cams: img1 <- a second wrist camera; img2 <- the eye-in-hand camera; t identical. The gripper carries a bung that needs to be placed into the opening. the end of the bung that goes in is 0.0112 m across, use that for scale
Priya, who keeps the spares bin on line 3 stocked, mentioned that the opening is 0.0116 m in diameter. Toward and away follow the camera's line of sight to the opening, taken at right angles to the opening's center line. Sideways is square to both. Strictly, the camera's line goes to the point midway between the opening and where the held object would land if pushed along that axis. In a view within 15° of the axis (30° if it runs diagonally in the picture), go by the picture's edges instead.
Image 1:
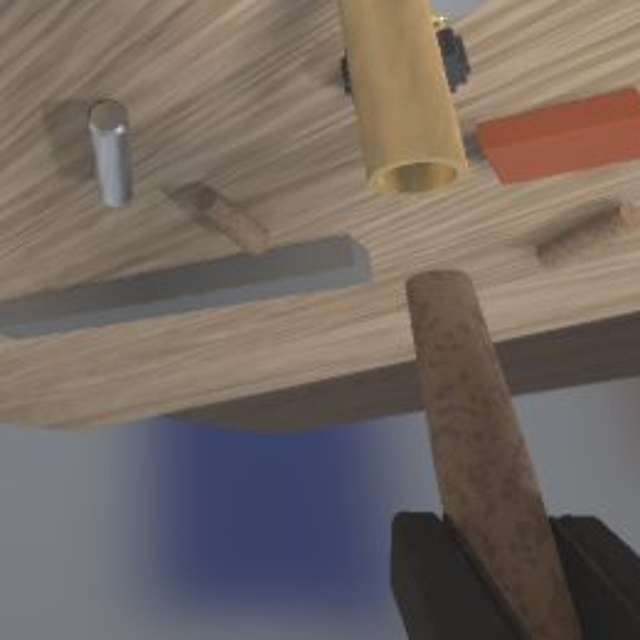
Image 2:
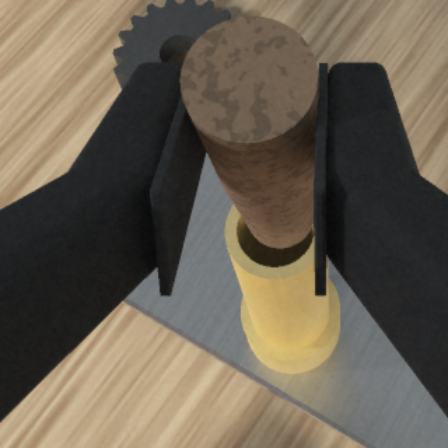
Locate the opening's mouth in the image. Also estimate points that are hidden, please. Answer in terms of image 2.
[275, 229]
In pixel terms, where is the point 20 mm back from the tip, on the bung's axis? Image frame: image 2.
[270, 168]
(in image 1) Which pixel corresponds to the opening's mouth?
[417, 178]
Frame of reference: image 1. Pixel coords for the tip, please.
[437, 282]
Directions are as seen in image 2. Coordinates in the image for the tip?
[280, 214]
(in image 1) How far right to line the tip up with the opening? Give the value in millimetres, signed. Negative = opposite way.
0.2
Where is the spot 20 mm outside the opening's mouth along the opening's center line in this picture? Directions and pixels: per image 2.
[266, 178]
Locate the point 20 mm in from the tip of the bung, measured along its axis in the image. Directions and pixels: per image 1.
[474, 434]
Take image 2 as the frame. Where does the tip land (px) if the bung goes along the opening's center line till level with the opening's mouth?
[287, 256]
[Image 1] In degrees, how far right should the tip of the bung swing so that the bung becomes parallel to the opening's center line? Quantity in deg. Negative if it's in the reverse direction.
2
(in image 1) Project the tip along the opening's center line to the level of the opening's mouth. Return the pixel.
[414, 166]
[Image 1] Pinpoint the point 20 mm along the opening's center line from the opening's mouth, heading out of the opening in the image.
[444, 306]
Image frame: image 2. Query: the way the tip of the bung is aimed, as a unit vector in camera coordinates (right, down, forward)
[0.01, 0.41, 0.91]
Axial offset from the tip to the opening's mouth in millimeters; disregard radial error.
17.8 mm
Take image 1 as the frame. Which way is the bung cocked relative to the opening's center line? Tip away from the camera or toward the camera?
away
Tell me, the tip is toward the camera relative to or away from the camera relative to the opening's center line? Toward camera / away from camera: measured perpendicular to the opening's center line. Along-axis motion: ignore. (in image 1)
toward
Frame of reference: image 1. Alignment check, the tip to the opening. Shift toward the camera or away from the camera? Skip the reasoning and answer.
away
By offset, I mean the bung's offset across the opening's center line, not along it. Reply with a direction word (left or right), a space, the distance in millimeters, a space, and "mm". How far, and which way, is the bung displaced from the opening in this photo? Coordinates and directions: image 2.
right 1.0 mm
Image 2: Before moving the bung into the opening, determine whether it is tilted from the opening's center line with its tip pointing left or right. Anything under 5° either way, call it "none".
none
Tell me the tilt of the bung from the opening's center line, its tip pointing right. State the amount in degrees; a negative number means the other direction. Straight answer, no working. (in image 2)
1
